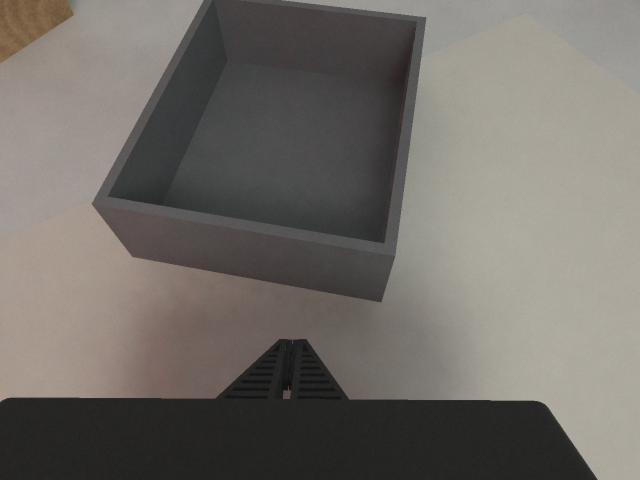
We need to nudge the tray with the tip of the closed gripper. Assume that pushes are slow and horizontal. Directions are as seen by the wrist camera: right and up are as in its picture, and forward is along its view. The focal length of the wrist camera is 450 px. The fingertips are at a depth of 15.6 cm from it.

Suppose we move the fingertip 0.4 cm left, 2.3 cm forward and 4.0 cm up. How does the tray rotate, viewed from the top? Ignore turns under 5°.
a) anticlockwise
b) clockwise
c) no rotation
c

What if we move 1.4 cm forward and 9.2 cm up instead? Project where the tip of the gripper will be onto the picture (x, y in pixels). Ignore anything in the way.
[295, 92]

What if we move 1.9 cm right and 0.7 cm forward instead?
[347, 339]
